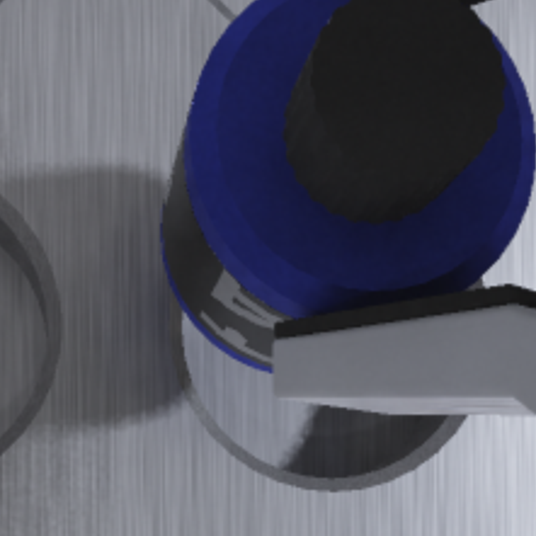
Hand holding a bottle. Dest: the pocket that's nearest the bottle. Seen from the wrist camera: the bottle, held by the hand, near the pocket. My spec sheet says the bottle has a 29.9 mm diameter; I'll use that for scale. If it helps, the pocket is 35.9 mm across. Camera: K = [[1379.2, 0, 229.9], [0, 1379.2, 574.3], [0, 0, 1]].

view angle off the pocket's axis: 16°
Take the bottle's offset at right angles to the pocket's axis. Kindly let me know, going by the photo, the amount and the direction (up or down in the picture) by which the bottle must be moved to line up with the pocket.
Down, 6.3 mm
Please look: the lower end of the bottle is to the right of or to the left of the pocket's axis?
left
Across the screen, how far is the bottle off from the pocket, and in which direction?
7.2 mm to the left
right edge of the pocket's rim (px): (477, 331)
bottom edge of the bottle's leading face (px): (297, 361)
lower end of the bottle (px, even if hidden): (297, 241)
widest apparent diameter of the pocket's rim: 301 px
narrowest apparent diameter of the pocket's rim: 290 px
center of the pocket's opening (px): (332, 327)
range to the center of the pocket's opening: 16.8 cm
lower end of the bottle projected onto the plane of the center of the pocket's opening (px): (273, 273)
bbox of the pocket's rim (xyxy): [184, 178, 476, 476]
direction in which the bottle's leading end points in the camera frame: [-0.13, 0.02, 0.99]
